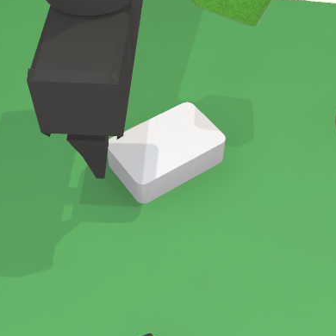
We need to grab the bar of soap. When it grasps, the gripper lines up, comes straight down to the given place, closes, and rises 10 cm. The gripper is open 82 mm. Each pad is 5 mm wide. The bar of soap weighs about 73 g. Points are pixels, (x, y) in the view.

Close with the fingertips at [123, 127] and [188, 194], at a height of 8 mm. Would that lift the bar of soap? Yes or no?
Yes
